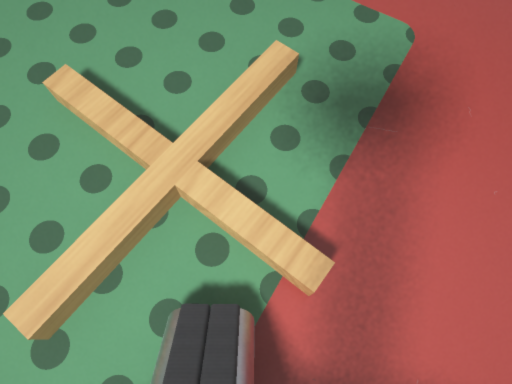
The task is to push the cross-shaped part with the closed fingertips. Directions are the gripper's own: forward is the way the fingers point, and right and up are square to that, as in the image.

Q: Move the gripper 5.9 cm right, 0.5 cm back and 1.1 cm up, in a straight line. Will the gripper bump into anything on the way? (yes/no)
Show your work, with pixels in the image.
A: Path of the gripper's tip: (211, 320) to (378, 311)
Height above the table: 0.8 cm to 2.0 cm
Nothing is in the way.
Answer: no
